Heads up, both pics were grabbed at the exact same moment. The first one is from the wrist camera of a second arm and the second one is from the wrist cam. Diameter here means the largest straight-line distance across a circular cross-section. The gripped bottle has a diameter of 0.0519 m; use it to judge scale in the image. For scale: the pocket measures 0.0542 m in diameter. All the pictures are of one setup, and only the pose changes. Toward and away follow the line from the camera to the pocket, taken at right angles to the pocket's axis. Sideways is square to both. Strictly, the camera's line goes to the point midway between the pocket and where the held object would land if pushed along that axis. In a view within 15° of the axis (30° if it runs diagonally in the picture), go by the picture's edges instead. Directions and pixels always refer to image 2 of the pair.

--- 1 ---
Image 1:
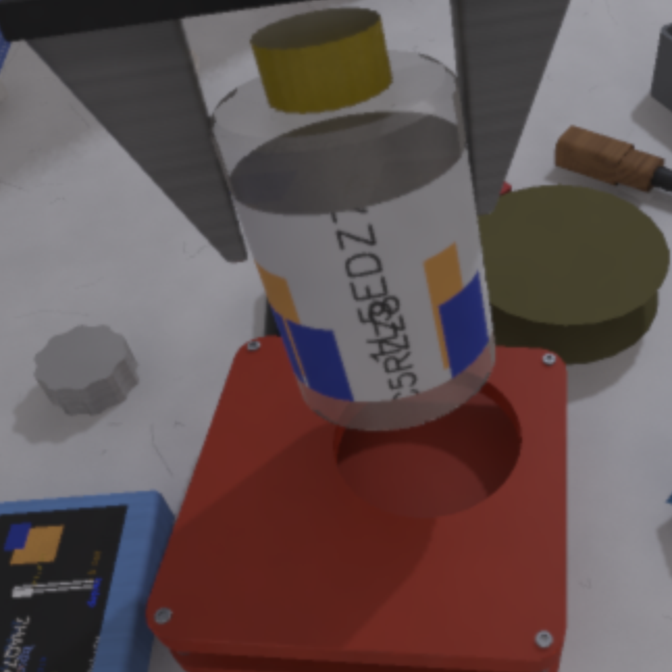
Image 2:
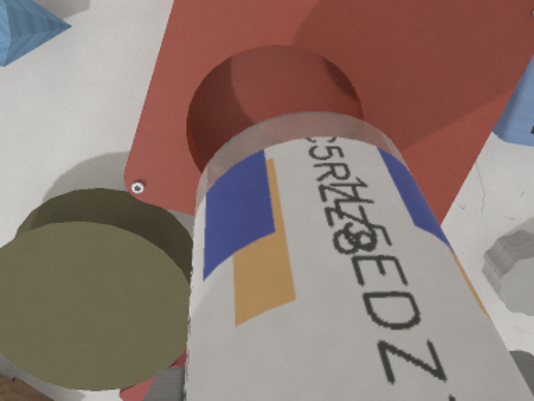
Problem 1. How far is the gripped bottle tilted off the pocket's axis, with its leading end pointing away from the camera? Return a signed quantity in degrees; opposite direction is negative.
-12
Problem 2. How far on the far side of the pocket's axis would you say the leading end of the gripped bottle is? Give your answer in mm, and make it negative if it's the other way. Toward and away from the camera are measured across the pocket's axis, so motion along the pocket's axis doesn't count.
4.9
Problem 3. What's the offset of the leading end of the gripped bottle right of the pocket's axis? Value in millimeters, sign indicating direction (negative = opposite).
4.5
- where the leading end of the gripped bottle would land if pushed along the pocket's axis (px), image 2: [292, 143]

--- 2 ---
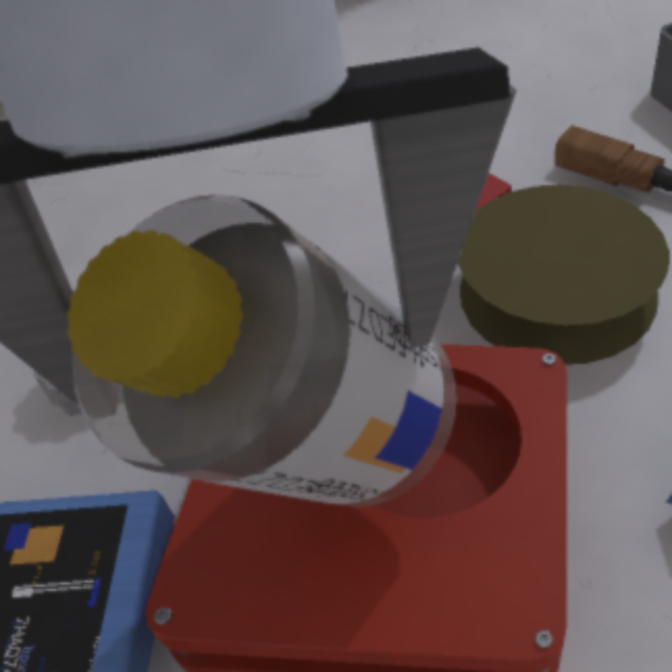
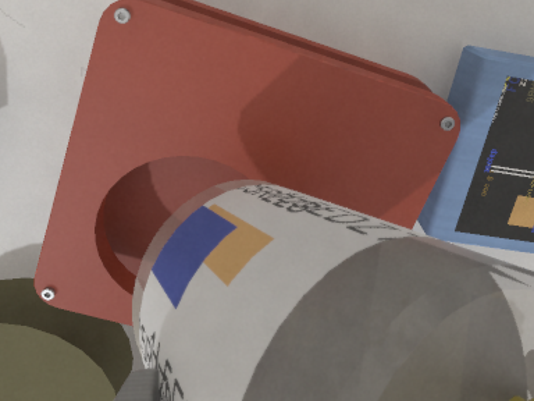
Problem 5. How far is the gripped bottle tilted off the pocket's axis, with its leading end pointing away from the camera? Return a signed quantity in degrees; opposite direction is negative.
24
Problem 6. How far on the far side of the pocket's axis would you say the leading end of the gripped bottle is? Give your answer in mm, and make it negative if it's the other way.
-4.6
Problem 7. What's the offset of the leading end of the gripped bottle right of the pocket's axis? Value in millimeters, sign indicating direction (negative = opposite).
15.3
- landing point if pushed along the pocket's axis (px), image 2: [239, 230]

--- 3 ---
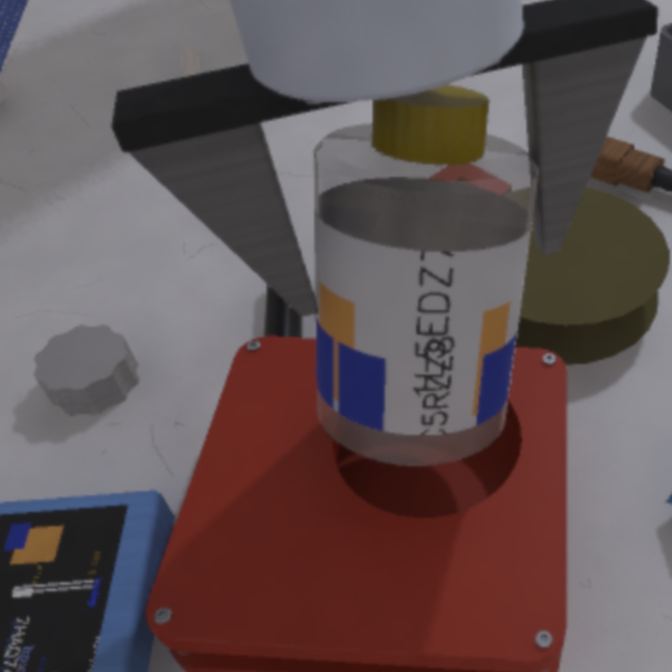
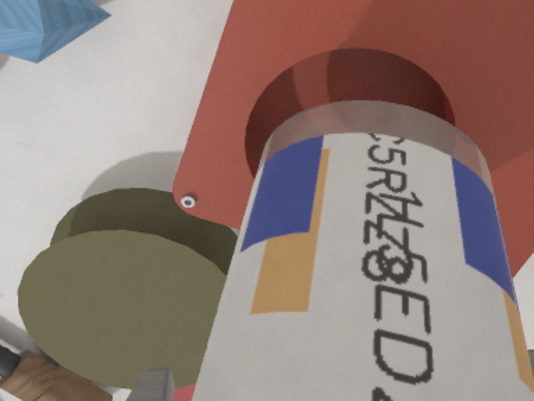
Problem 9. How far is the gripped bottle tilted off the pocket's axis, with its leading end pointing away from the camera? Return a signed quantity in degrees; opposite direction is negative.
-13
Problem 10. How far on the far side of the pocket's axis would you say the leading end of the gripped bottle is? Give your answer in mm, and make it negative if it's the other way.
2.6
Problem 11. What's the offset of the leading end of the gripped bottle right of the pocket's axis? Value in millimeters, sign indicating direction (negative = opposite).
2.9
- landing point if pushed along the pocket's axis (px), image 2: [362, 151]

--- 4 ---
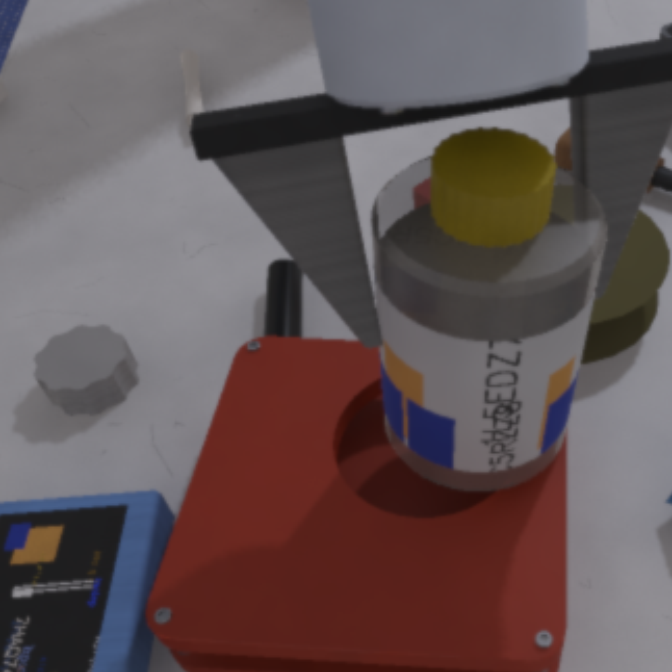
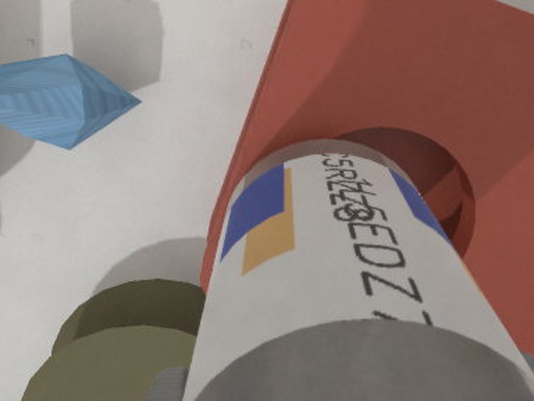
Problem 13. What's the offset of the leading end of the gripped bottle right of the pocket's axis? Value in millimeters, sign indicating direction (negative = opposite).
-13.4
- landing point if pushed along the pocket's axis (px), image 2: [322, 224]

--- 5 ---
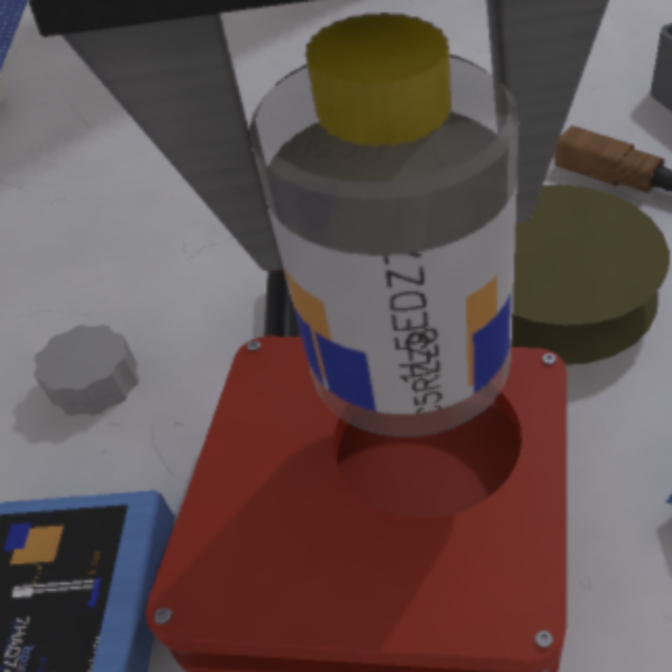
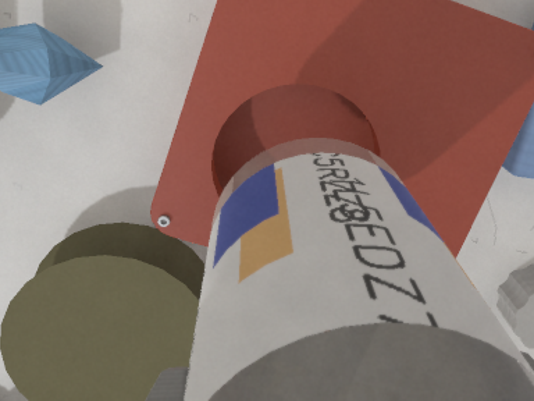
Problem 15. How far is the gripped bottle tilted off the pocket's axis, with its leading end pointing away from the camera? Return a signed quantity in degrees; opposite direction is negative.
0
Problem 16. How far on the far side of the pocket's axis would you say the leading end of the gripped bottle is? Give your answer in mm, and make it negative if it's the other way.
4.5
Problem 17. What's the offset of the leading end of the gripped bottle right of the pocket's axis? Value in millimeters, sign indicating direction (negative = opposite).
0.7
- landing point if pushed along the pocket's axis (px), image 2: [301, 178]
